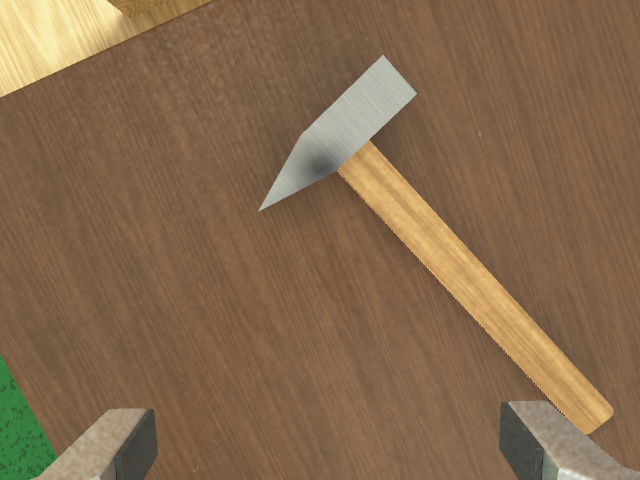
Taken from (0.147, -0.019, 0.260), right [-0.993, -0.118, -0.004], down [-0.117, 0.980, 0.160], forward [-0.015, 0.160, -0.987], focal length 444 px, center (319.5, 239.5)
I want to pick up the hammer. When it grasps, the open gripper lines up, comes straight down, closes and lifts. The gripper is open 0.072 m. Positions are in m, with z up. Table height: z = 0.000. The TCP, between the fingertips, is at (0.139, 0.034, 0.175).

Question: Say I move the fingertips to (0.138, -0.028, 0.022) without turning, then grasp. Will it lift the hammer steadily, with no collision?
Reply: Yes

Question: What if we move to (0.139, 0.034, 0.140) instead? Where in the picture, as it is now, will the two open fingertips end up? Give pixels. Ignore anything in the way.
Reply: (200, 361) and (451, 356)

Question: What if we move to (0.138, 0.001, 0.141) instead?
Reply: (213, 250) and (476, 244)

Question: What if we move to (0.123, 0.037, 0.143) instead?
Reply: (255, 382) and (509, 377)
